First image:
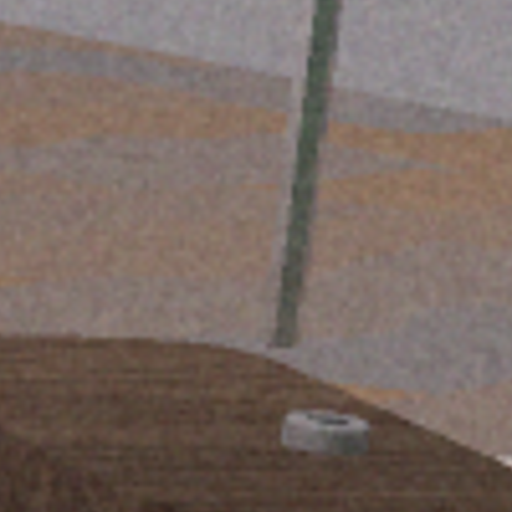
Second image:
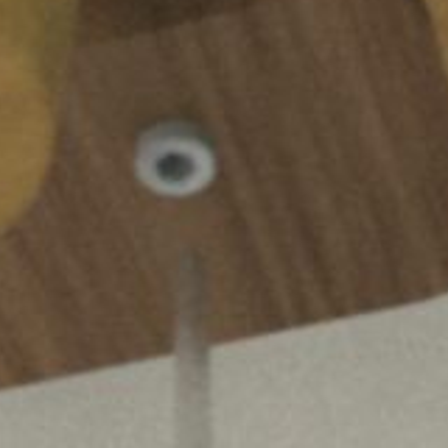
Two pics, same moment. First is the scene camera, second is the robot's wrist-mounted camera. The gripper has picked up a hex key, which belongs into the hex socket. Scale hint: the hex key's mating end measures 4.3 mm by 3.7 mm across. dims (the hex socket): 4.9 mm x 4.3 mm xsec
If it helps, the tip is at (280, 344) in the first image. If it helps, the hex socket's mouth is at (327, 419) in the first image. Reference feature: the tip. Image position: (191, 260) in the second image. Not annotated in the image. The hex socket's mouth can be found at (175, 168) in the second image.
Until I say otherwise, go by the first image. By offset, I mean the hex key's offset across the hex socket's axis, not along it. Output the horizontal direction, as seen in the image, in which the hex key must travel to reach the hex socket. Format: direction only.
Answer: right
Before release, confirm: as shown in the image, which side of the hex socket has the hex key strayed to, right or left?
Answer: Left
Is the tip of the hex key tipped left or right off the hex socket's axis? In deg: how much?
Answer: 0 degrees
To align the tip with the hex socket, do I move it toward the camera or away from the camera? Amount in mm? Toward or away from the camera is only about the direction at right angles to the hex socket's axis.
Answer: away, 3 mm
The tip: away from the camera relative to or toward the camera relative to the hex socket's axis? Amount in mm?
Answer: toward, 3 mm
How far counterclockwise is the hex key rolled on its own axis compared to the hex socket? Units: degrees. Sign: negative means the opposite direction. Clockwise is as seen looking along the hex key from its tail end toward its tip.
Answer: -17
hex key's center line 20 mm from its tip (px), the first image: (303, 158)
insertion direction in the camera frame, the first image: [-0.14, 0.97, 0.18]
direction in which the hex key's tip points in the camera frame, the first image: [-0.15, 0.97, 0.18]
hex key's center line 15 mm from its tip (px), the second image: (192, 376)
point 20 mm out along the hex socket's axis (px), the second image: (174, 311)
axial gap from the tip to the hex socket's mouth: 8 mm
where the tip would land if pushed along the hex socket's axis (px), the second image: (190, 207)
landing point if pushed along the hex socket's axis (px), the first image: (272, 417)
